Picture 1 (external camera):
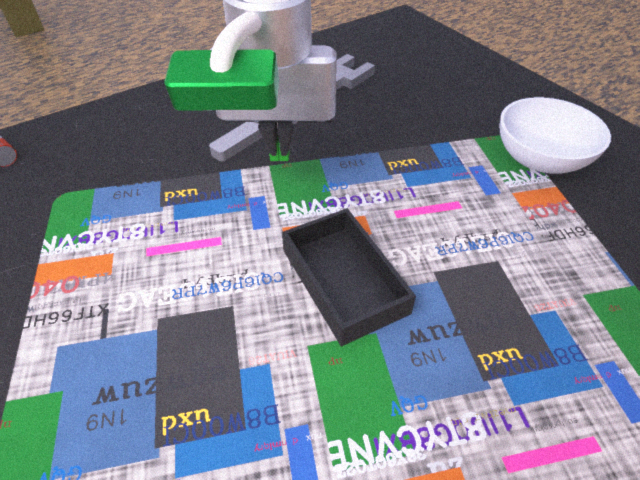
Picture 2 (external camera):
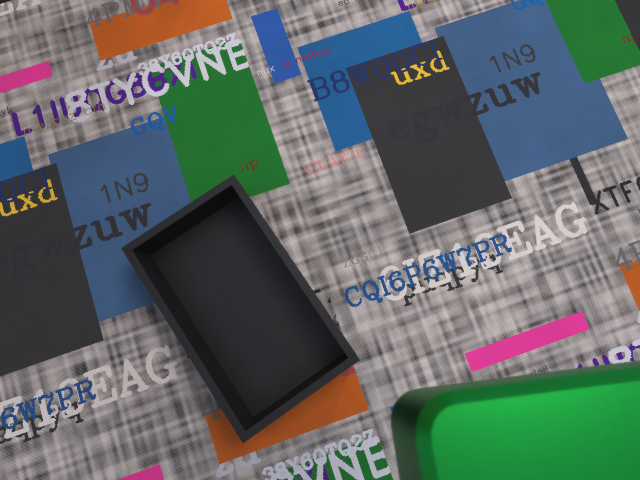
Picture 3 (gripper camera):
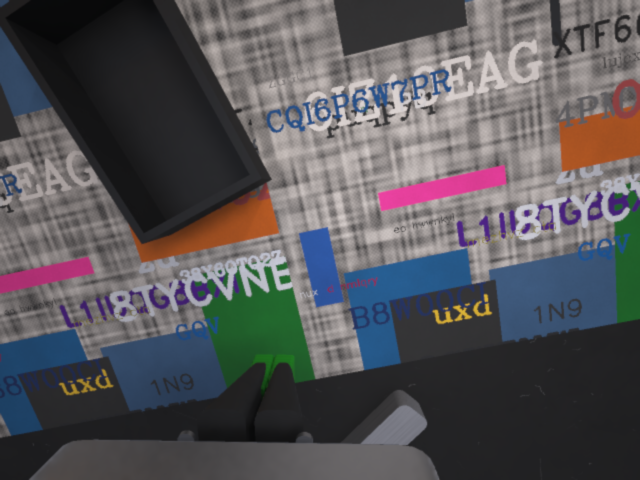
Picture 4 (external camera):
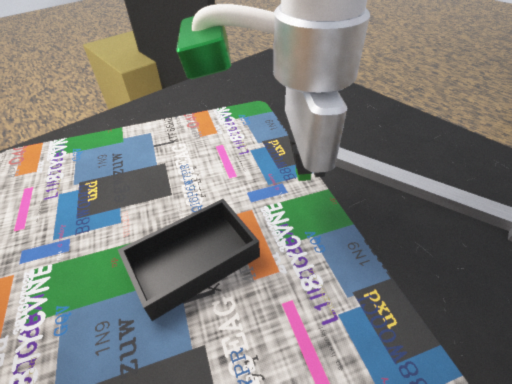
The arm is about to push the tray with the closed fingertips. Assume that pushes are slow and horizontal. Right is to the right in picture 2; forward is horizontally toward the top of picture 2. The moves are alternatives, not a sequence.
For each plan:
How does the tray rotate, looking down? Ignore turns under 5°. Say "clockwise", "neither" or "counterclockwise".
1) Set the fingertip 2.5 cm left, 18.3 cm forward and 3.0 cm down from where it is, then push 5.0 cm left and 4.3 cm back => counterclockwise
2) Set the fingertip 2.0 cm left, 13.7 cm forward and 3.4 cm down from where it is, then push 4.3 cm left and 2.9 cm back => clockwise
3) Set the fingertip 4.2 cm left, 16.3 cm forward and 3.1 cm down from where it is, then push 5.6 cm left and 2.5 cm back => counterclockwise
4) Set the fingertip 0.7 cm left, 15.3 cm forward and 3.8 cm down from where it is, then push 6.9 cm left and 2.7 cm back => counterclockwise
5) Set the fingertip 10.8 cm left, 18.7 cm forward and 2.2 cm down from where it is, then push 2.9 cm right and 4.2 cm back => clockwise
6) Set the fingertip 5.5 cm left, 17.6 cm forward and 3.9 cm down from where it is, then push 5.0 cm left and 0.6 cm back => counterclockwise
